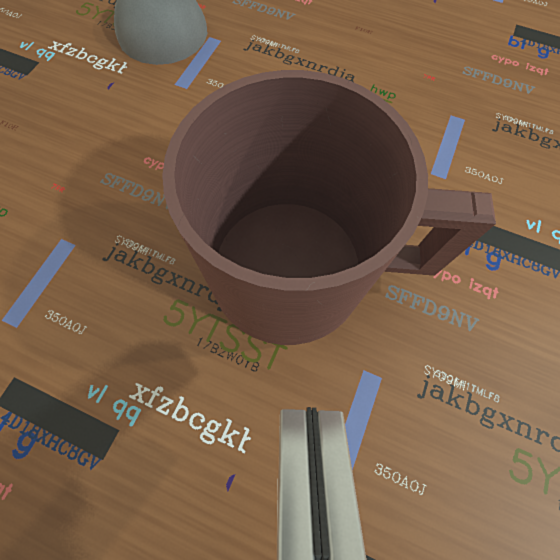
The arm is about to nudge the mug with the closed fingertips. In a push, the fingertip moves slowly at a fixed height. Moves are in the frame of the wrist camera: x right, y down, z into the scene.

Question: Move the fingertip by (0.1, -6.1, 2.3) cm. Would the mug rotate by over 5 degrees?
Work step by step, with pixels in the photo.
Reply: The push goes from (309, 423) to (306, 223).
In the photo, it goes mostly up.
The center of mass is at (303, 239). Projected to the push's height, it's at (308, 208).
The push's line passes through the center of mass.
Pushing up, through the center of mass, slides it with almost no turn.
Answer: No.

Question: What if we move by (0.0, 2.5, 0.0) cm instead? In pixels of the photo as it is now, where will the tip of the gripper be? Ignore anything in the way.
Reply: (309, 508)

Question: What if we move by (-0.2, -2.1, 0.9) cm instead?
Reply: (302, 346)

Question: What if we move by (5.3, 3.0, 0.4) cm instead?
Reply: (483, 517)

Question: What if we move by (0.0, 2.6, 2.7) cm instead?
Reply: (303, 463)

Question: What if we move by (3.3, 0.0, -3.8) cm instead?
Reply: (512, 507)

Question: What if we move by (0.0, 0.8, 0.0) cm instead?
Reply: (309, 449)

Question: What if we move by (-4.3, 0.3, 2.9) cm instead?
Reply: (186, 400)
